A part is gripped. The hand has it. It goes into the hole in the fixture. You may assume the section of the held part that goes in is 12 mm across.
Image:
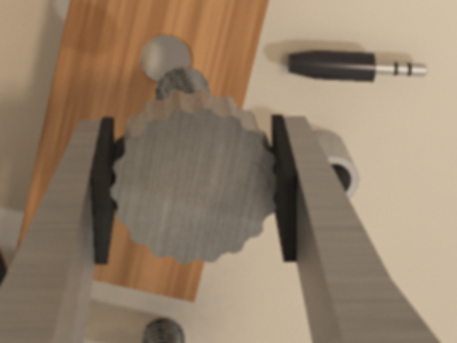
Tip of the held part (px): (182, 90)
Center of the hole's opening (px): (165, 61)
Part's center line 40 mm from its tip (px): (194, 179)
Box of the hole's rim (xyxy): [139, 36, 190, 85]
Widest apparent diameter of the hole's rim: 51 px
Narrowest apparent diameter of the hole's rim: 49 px
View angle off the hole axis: 17°
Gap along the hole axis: 19 mm
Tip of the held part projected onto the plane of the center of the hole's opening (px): (182, 64)
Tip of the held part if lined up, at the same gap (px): (163, 86)
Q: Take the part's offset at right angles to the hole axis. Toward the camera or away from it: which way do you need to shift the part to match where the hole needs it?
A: Toward
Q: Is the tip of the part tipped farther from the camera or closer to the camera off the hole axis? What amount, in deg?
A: Closer, 4°
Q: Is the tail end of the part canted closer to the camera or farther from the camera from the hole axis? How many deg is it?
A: Farther, 4°
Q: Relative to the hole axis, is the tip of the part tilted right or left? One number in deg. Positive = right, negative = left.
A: -3
